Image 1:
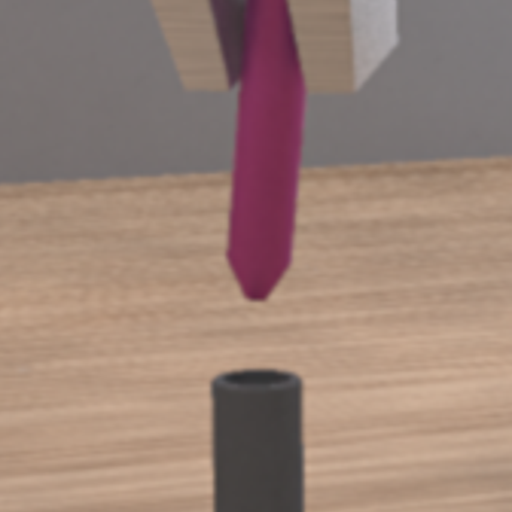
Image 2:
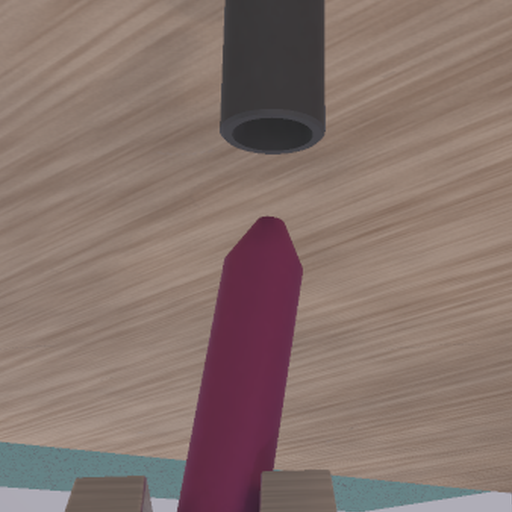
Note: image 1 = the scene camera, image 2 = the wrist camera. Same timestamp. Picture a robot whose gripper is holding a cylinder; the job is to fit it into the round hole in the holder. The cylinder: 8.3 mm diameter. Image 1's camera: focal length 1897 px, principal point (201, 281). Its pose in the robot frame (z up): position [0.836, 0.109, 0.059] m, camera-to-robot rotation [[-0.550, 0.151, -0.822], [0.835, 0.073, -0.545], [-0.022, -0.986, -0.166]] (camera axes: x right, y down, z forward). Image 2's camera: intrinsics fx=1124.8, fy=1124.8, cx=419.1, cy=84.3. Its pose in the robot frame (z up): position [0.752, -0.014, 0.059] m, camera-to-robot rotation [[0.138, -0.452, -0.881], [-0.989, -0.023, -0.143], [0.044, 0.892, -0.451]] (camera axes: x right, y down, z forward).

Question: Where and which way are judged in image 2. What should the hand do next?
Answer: Tilt the cylinder's rear end 8 degrees to the right and 3 degrees further from the camera, pivoting on its tip. Then slide it straight in.
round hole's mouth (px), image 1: (256, 377)
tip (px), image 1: (255, 298)
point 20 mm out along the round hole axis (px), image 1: (254, 221)
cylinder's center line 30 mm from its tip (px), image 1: (275, 62)
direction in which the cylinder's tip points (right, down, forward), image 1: [-0.07, 0.96, 0.28]
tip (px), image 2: (271, 221)
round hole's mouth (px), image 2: (272, 134)
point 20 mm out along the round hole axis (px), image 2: (269, 311)
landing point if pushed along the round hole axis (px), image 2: (272, 135)
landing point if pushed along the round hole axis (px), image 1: (257, 377)
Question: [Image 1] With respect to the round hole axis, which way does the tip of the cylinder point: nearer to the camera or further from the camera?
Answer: further
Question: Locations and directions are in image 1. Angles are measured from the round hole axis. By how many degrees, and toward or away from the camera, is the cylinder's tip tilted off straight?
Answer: 6 degrees, away from the camera.
